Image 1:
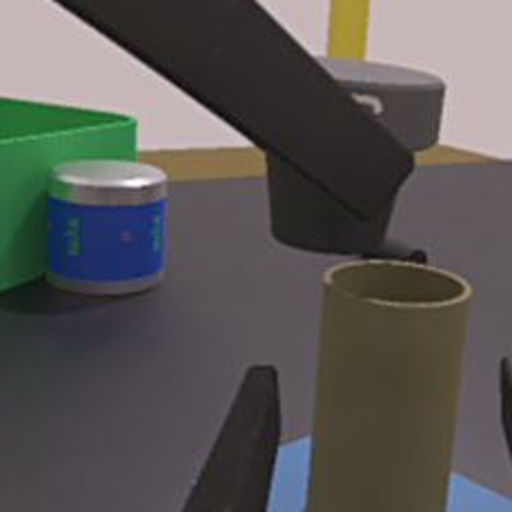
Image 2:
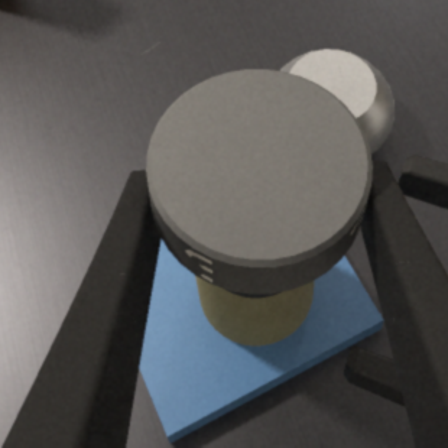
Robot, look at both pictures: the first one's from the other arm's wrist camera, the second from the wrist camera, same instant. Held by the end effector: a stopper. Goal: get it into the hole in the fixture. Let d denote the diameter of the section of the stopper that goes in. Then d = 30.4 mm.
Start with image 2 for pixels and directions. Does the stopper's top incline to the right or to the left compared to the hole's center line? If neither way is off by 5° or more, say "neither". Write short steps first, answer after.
Leading end at [255, 243]
30 mm back along its center line: [258, 175]
If it were straight, that would be at [251, 177]
The difference has a component of 7.2 px to the right
At about 5.17 px/mm, that's 7.2 / 5.17 = 1.4 mm
Its top leans asin(1.4 / 30) = 3° that way, so its leading end points to the left
Answer: neither
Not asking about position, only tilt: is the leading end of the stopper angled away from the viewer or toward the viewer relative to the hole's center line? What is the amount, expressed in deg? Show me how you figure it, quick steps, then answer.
If it were straight, the stopper would be seen about 25° from end-on
It's seen about 25° from end-on
Its top leans 25 - 25 = 0°
Answer: 0°
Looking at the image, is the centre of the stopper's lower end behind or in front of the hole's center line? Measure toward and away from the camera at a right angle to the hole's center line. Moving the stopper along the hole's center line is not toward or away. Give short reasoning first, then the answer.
Image 2: leading end at [255, 243], hole at [250, 193]
Image 1: leading end at [327, 237], hole at [397, 282]
Let g be the gap along the axis, d the offset away from image 2's camera, and s the offset to the right in image 2
s ≈ 0.3 mm
In image 2 it looks -10.9 mm out along the axis: 0.47 g + 0.88 d = -10.9
In image 1 it looks 8.1 mm out along the axis: 0.96 g + 0.13 d - 0.26 s = 8.1
Solving: g = 11.0 mm, d = -18.3 mm
Answer: In front
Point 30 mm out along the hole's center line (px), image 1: [410, 153]
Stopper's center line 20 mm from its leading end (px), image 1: [337, 147]
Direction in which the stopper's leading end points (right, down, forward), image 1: [-0.12, 0.96, 0.24]
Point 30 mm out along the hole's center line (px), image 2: [247, 127]
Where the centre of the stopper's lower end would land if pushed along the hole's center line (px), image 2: [256, 264]
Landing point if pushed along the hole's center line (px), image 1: [323, 285]
